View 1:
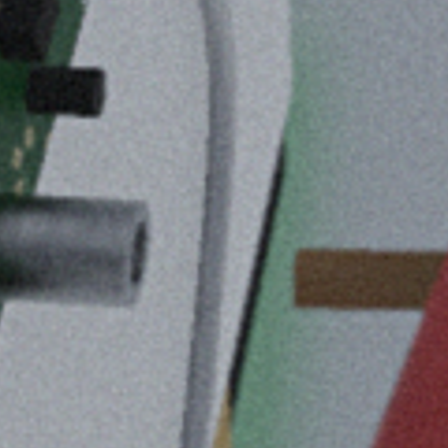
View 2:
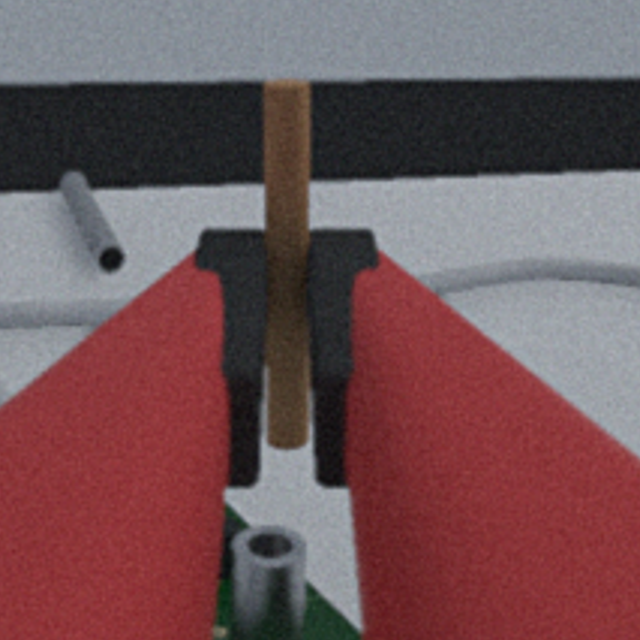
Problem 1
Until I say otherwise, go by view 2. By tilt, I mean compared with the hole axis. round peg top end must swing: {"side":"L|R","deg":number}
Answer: {"side":"R","deg":2}
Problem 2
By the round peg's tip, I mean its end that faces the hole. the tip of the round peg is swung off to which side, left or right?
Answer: right
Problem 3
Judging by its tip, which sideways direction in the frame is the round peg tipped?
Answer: Right
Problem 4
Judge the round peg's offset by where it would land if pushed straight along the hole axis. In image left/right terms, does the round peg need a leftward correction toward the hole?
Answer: Yes
